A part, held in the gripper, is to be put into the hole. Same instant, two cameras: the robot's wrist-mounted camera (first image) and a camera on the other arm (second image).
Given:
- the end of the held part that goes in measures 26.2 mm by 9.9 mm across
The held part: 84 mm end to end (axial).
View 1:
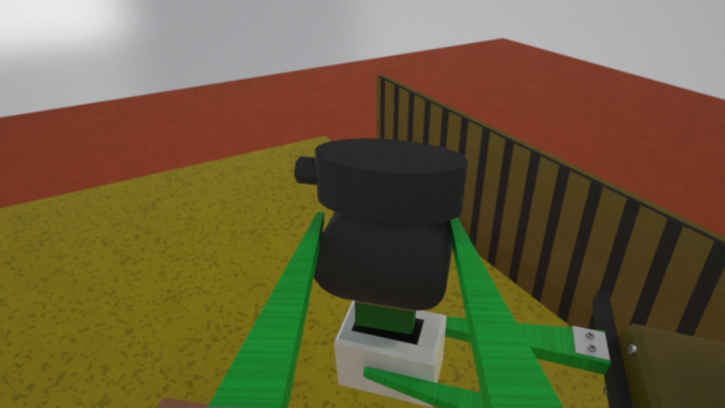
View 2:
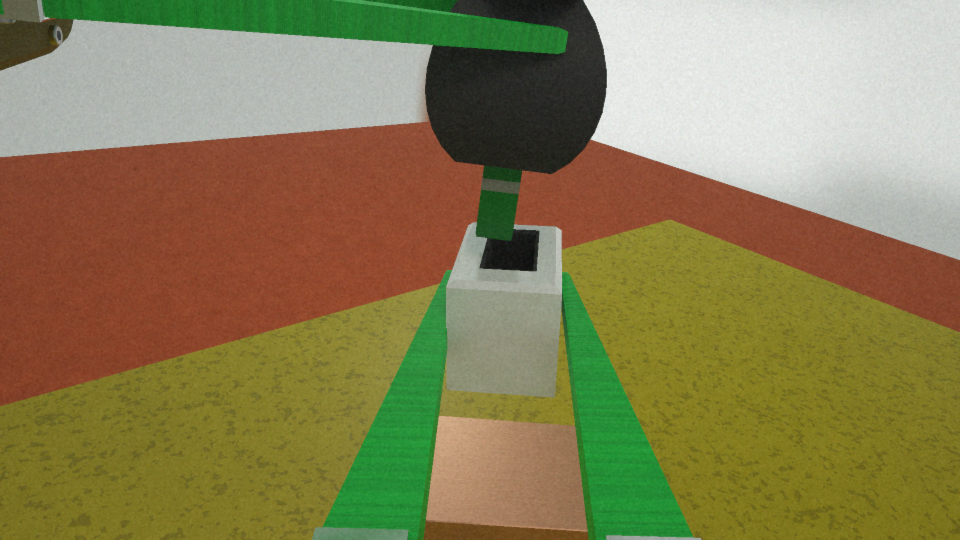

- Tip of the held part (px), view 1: (385, 322)
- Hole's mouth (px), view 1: (388, 325)
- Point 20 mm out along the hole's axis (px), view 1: (387, 295)
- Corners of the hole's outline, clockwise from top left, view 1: (362, 308), (421, 320), (415, 343), (353, 329)
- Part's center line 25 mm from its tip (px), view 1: (386, 278)
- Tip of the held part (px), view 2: (494, 222)
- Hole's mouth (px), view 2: (511, 248)
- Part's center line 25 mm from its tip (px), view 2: (506, 137)
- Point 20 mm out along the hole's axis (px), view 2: (513, 181)
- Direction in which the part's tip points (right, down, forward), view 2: [-0.12, 0.90, 0.42]
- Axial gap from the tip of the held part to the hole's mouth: 7.7 mm
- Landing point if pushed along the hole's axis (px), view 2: (493, 247)
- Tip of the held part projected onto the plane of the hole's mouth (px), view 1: (385, 333)

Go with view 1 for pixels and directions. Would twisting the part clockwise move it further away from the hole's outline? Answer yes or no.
No

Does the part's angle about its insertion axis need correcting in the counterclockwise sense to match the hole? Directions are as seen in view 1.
No.

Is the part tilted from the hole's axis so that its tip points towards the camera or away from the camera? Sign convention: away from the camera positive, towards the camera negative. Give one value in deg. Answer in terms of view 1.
-6

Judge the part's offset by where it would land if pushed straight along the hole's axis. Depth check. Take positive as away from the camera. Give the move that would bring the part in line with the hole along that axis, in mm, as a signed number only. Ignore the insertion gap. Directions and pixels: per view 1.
+5.1

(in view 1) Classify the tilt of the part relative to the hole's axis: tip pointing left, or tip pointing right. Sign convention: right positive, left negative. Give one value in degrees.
-2

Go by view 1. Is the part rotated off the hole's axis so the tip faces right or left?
Left

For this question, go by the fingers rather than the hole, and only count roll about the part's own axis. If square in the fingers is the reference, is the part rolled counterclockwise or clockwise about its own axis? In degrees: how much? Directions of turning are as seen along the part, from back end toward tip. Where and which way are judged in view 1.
11° clockwise
